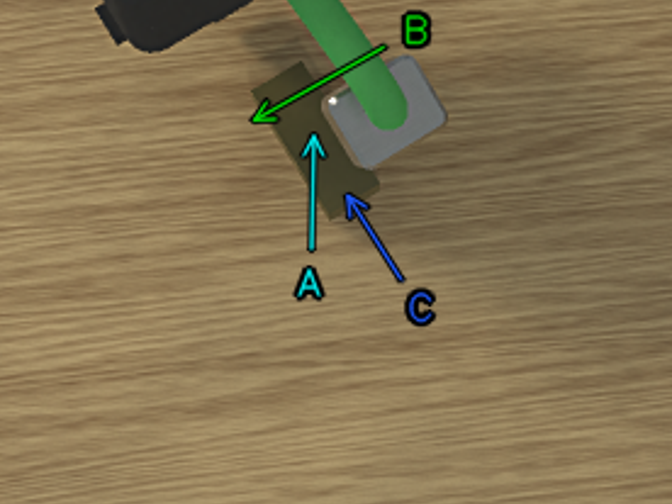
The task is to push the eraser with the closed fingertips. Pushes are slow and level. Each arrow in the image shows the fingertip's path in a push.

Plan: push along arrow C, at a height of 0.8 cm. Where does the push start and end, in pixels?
From [401, 279] to [347, 195]

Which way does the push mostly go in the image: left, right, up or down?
up

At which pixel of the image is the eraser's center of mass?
[315, 140]

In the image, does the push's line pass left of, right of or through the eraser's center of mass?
Through it

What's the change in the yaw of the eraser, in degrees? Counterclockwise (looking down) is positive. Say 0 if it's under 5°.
0
